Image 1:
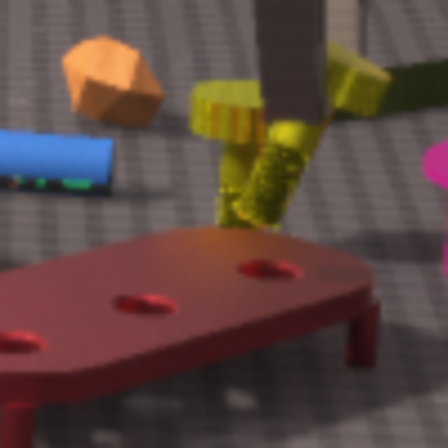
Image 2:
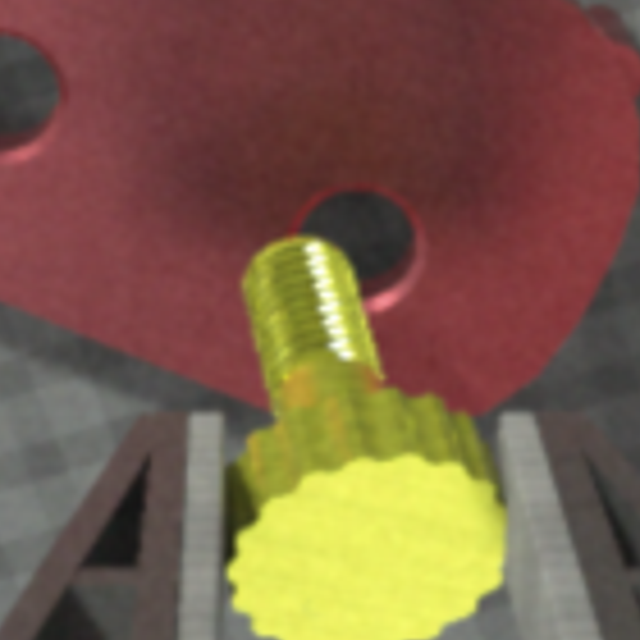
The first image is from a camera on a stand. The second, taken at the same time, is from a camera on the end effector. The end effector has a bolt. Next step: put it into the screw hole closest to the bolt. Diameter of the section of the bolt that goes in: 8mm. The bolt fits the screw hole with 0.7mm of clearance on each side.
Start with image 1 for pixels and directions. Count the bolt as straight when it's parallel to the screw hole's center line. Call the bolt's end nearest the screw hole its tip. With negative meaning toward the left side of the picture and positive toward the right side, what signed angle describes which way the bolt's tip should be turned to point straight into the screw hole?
+21°

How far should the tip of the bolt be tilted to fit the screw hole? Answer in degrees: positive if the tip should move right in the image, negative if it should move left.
+21°

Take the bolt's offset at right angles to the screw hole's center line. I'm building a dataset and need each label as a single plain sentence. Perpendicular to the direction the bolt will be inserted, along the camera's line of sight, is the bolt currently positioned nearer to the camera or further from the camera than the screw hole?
It is positioned nearer to the camera.

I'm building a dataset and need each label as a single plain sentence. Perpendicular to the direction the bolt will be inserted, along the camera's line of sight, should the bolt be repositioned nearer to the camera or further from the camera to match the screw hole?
It should be repositioned further from the camera.

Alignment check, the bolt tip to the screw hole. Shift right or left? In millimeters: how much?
right, 2.5 mm

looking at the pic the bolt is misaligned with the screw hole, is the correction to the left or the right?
to the right

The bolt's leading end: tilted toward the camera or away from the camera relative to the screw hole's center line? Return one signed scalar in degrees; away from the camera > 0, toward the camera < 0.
-5

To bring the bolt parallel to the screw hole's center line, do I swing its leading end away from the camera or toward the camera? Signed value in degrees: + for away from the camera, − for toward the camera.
+5
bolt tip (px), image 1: (255, 219)
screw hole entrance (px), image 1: (268, 270)
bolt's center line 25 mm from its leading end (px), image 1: (325, 72)
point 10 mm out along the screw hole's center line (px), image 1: (273, 208)
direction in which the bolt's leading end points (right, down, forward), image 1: [-0.43, 0.86, 0.28]
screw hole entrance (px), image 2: (356, 248)
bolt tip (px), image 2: (295, 276)
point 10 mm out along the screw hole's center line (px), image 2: (361, 298)
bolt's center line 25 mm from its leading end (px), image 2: (361, 521)
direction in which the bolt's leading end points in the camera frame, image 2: [-0.16, -0.67, 0.72]
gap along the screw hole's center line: 9.1 mm
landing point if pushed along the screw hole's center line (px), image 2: (294, 231)
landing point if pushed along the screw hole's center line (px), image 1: (251, 276)
